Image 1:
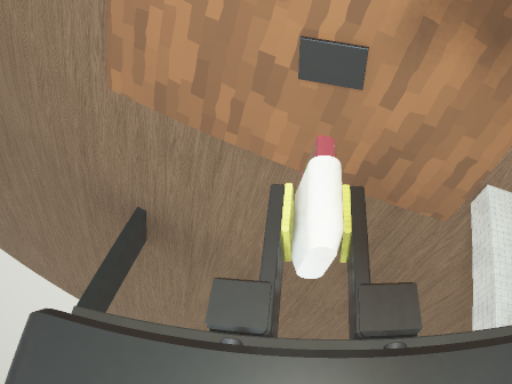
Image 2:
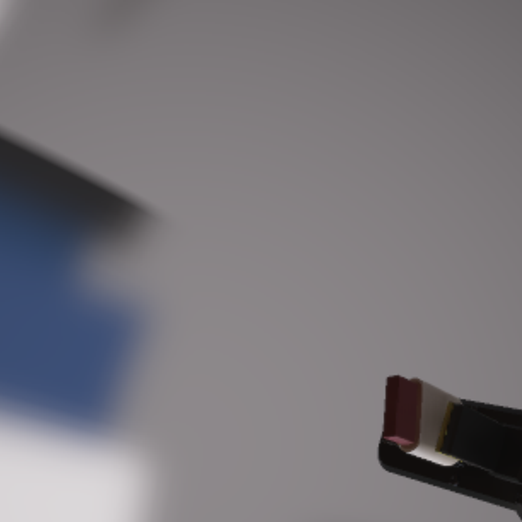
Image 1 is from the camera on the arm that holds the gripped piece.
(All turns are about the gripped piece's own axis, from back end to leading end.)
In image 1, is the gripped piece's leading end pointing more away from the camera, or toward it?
away
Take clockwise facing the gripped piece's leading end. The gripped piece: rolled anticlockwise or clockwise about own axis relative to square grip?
anticlockwise
